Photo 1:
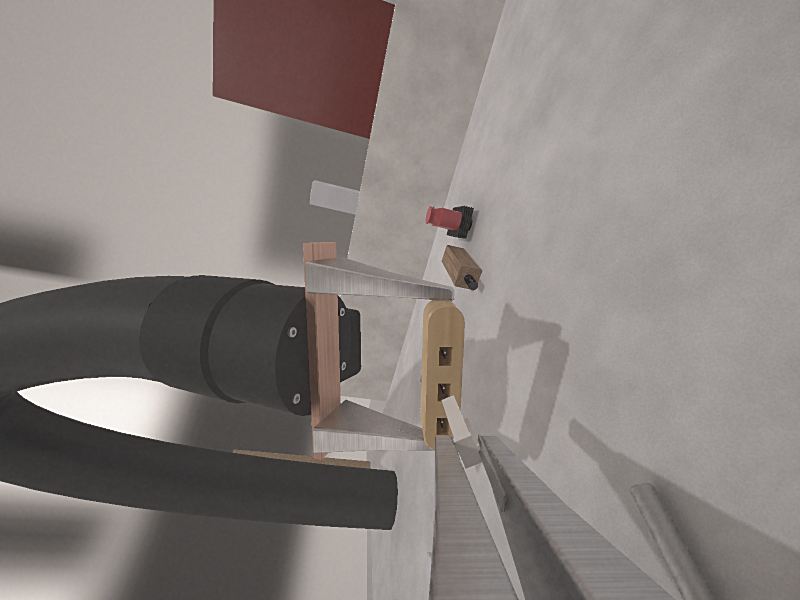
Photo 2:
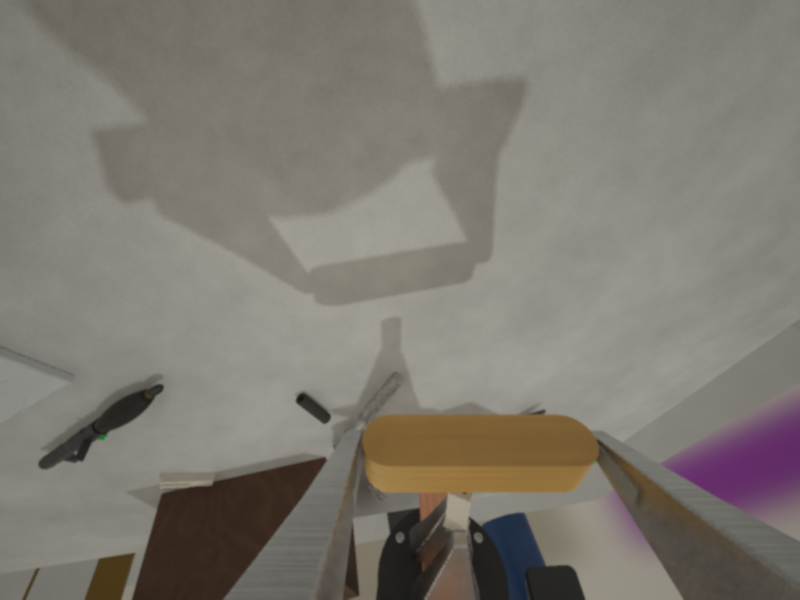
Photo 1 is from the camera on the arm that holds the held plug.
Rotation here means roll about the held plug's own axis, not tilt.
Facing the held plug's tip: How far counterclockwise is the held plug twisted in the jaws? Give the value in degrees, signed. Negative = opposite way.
-24

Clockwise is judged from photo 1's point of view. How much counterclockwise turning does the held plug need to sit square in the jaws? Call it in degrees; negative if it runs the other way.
-24
